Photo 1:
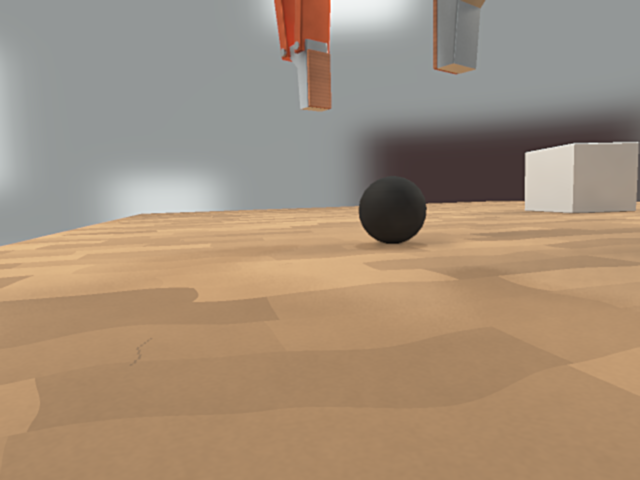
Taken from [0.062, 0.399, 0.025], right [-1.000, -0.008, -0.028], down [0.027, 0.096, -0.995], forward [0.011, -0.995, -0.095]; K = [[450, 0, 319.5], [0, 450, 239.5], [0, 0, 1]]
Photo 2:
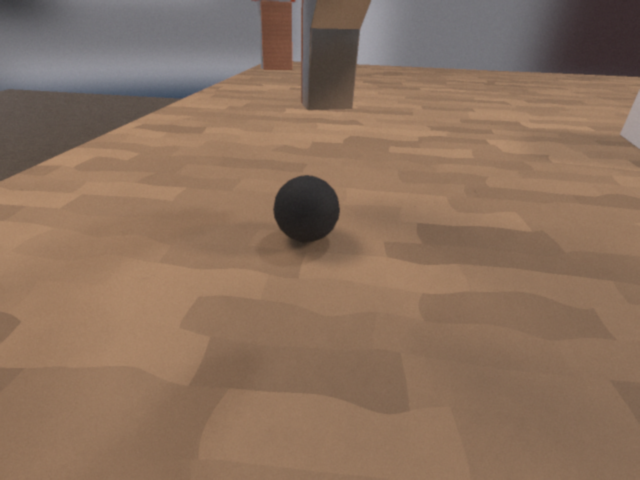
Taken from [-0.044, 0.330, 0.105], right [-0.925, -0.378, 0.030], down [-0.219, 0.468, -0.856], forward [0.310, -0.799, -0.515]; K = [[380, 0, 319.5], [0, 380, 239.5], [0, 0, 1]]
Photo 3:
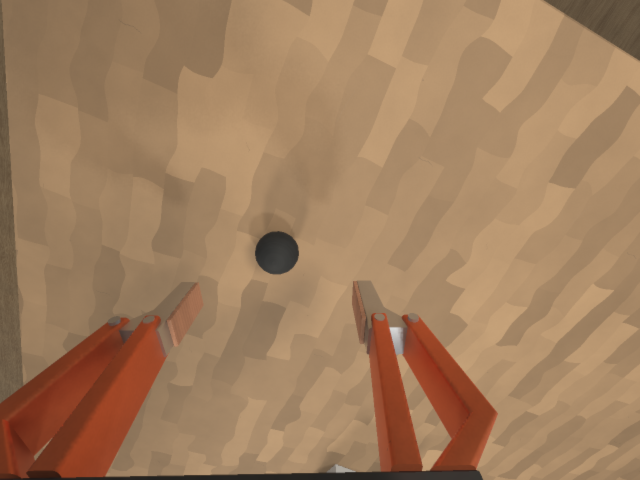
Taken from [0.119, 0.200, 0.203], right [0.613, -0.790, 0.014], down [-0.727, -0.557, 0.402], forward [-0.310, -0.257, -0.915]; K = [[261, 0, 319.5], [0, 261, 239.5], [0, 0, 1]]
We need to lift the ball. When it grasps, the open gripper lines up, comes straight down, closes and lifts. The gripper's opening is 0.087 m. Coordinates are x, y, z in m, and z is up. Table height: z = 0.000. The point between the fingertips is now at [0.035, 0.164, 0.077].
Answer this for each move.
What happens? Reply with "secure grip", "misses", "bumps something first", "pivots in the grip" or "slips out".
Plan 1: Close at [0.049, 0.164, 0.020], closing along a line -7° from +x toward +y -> secure grip
